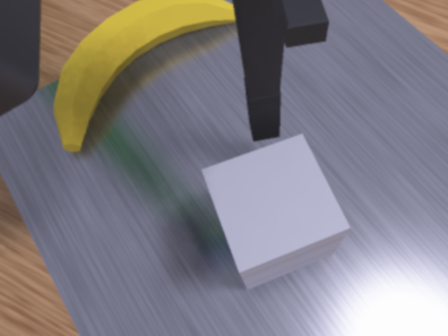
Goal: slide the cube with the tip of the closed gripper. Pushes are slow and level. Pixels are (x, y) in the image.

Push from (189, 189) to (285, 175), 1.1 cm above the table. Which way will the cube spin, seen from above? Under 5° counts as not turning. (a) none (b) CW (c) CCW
b

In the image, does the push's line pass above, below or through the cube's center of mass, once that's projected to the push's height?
Above it

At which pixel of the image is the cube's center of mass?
(273, 216)

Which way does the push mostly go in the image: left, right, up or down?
right
